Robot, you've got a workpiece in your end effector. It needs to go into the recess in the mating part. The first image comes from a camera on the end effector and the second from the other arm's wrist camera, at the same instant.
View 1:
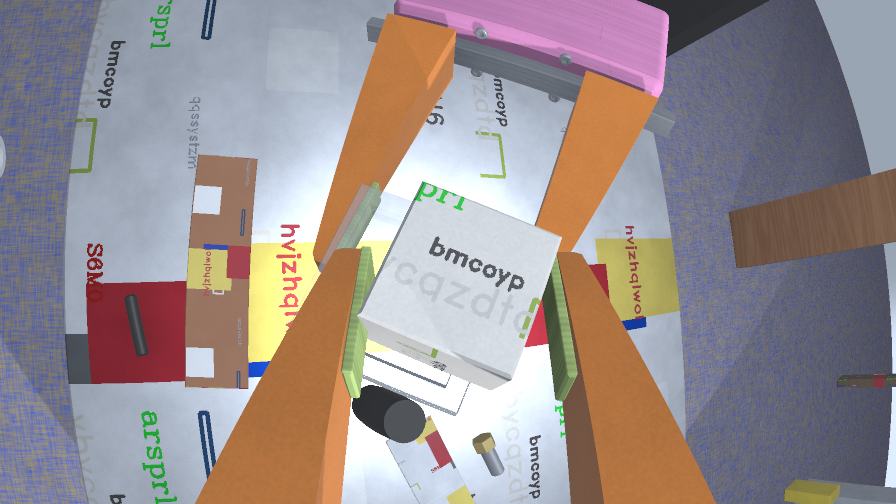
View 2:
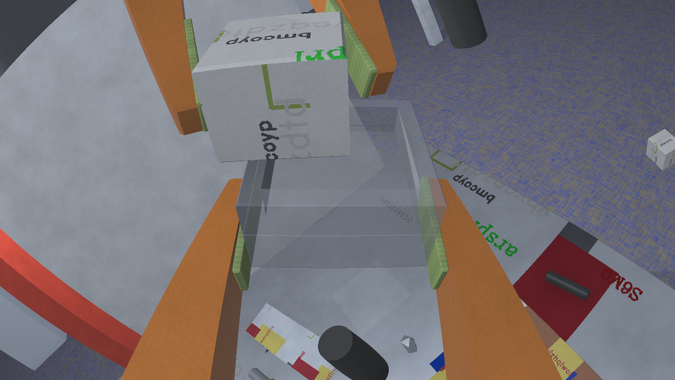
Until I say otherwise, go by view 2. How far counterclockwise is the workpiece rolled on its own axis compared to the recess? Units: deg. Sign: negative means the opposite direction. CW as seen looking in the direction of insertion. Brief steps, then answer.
Across its leading end, its midline runs from [234, 127] to [345, 120]
Matched to the recess, that would run from [234, 127] to [345, 120]
So it's rolled about 0°
Final answer: 0

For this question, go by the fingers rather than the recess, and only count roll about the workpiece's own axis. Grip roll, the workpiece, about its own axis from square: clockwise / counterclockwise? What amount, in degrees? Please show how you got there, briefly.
Across its leading end, its midline runs from [234, 127] to [345, 120]
Square in the fingers, that would run from [234, 138] to [340, 109]
So it's rolled about 21° clockwise
Final answer: Clockwise, 21°

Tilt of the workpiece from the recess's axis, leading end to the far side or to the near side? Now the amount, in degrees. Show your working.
Leading end at [288, 123]
20 mm back along its center line: [278, 51]
If it were straight, that would be at [283, 51]
The difference has a component of 0.5 px to the near side
At about 1.58 px/mm, that's 0.5 / 1.58 = 0.3 mm
Its tail end leans asin(0.3 / 20) = 1° that way, so its leading end points to the far side
Final answer: Far side, 1°

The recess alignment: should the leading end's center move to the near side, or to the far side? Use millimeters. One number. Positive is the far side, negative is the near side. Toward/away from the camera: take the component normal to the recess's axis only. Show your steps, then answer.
View 2: leading end at [288, 123], recess at [339, 141]
View 1: leading end at [453, 306], recess at [405, 289]
Let g be the gap along the axis, d the offset away from view 2's camera, and s the offset to the right in view 2
s ≈ -13.3 mm
In view 2 it looks 4.4 mm out along the axis: 0.81 g + 0.58 d + 0.05 s = 4.4
In view 1 it looks -6.7 mm out along the axis: 0.3 g - 0.8 d + 0.52 s = -6.7
Solving: g = 5.1 mm, d = 1.6 mm
Final answer: -1.6

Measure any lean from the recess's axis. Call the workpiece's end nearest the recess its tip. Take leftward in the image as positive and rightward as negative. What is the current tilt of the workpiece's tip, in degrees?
-3°
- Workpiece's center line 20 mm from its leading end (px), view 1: [462, 280]
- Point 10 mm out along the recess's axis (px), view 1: [402, 276]
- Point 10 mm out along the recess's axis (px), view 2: [340, 108]
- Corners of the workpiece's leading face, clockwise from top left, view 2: [244, 99], [343, 93], [347, 156], [222, 162]
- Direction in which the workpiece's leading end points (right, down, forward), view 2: [0.06, 0.71, 0.70]
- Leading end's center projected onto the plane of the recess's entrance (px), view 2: [289, 139]
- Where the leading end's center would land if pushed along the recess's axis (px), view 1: [453, 312]
